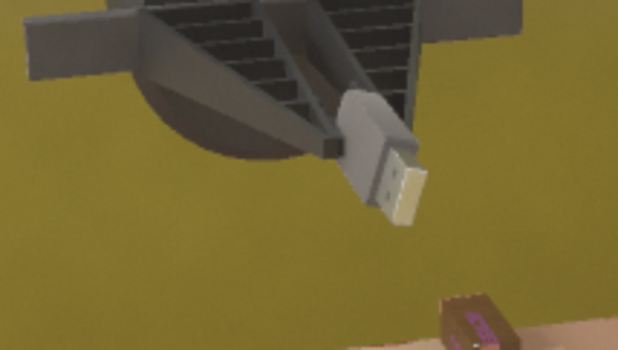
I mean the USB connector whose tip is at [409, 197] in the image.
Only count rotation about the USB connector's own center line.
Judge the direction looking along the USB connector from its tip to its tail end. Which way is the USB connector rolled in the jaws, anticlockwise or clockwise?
clockwise
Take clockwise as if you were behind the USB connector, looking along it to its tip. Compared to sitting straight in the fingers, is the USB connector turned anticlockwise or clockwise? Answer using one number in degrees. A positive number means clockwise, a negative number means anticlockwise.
-16.0
